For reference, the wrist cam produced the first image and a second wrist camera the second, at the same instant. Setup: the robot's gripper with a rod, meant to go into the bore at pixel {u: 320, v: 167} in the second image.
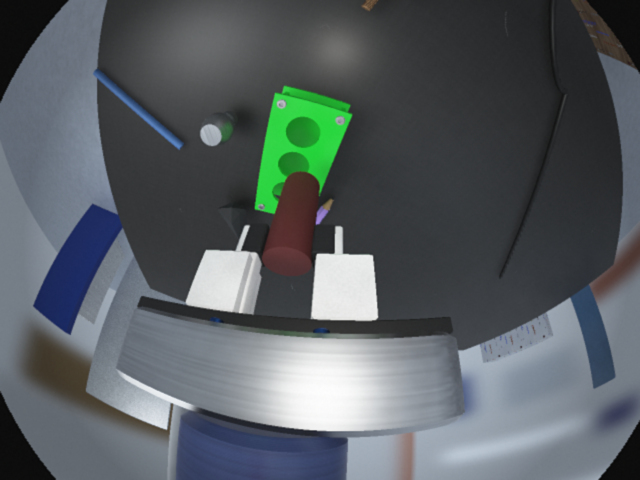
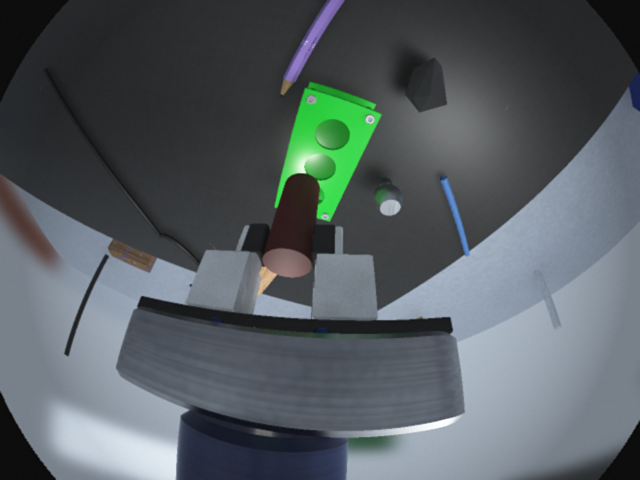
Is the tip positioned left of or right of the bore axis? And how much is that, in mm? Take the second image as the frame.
8.9 mm left
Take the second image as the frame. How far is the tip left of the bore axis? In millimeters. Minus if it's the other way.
8.9
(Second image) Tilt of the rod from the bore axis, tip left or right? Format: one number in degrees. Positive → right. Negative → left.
0.0
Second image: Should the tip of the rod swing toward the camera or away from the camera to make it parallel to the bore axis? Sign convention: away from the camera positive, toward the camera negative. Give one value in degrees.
0.0
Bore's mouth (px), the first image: [293, 165]
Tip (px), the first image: [302, 186]
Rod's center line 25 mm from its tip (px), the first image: [295, 215]
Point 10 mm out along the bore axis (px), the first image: [291, 173]
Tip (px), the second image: [302, 187]
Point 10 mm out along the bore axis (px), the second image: [319, 175]
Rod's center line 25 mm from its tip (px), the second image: [296, 216]
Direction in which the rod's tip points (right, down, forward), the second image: [0.04, -0.77, 0.63]
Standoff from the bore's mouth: 24.3 mm
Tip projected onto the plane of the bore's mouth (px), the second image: [306, 167]
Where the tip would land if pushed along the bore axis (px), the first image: [306, 165]
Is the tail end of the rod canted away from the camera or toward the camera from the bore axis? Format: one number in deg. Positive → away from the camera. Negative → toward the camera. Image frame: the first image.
0.0
